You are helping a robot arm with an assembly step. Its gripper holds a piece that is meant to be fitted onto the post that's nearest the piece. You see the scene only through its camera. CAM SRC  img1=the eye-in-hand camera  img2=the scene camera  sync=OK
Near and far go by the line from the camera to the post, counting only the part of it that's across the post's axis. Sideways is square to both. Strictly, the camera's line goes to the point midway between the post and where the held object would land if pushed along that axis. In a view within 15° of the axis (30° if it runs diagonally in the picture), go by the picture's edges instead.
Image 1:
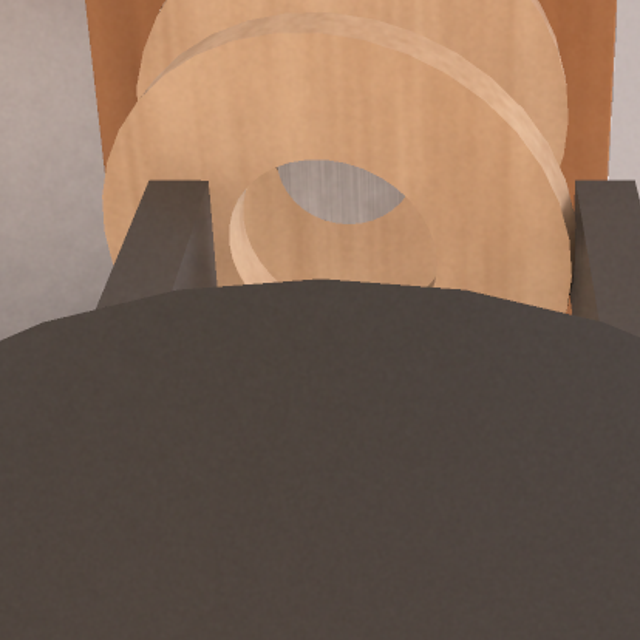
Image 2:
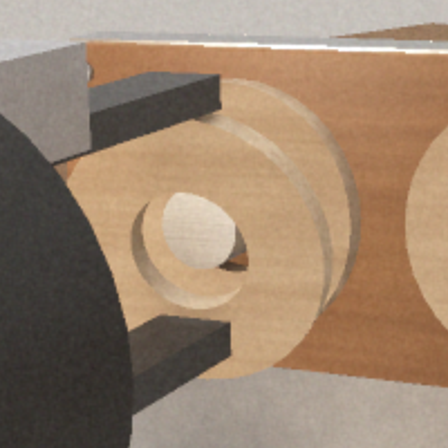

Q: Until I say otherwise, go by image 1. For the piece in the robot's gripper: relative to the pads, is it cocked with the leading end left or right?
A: Right
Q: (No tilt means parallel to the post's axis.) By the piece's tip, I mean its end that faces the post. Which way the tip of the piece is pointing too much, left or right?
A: It points too much to the right.
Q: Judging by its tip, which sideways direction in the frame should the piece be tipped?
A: Left
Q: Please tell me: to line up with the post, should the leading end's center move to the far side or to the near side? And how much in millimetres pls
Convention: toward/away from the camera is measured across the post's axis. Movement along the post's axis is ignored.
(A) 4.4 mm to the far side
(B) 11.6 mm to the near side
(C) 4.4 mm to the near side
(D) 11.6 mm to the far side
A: C
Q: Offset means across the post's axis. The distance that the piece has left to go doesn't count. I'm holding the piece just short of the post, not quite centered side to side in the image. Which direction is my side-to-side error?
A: Rightward.
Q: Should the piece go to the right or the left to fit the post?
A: It should go to the left.
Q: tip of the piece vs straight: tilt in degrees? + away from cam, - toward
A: -8°
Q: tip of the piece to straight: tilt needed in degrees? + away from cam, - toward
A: +8°
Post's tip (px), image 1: [346, 161]
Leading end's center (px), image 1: [343, 227]
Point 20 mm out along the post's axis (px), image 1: [334, 245]
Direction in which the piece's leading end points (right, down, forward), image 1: [0.19, -0.55, 0.81]
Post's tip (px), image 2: [198, 228]
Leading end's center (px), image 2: [199, 239]
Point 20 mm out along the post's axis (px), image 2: [139, 255]
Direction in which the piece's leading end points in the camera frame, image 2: [0.31, -0.32, 0.90]
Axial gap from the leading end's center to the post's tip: 7.2 mm
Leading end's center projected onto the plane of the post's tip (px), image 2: [220, 230]
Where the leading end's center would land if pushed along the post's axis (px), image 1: [347, 198]
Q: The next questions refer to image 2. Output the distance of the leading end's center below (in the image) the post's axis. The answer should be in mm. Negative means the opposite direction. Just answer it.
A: 1.9
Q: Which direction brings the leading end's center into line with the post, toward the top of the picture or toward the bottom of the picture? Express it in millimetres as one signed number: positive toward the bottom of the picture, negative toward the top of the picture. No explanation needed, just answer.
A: -1.9
